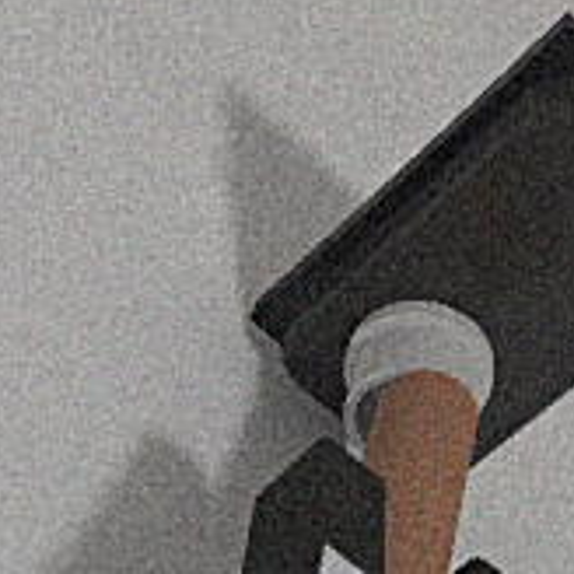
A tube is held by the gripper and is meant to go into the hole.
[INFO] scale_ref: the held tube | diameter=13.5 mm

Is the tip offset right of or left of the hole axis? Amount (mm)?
2.6 mm right
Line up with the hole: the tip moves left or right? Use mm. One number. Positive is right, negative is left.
-2.6
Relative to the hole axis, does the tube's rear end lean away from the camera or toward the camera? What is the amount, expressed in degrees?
1 degree away
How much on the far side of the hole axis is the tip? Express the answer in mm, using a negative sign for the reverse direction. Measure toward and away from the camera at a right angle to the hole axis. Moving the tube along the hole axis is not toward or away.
-3.5
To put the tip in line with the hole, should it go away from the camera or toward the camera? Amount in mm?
3.5 mm away
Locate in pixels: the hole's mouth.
(406, 422)
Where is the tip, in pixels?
(428, 411)
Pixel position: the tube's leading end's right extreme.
(477, 421)
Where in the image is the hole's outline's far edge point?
(396, 462)
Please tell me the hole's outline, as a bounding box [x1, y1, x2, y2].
[354, 379, 458, 464]
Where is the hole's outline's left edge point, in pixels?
(354, 411)
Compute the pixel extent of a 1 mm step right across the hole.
7.4
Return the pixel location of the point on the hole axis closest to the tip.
(405, 427)
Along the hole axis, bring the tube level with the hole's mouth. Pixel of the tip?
(429, 406)
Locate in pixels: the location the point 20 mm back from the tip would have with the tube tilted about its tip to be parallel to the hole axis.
(409, 497)
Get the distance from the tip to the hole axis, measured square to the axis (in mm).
4.4
